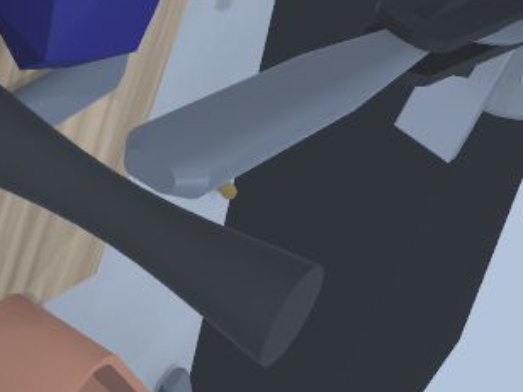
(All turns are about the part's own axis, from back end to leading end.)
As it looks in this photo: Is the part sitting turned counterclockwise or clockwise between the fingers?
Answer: Counterclockwise

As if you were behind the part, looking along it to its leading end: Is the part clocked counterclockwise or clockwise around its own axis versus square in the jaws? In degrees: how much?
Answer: 7 degrees clockwise
